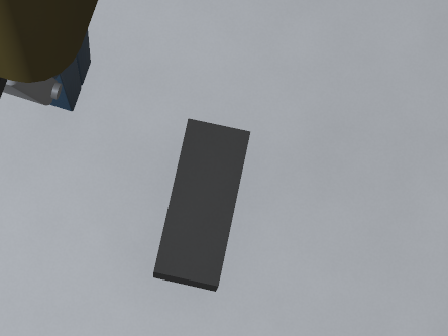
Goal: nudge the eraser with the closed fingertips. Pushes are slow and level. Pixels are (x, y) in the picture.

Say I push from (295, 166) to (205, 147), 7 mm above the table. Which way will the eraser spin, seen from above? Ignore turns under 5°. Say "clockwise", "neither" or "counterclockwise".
counterclockwise
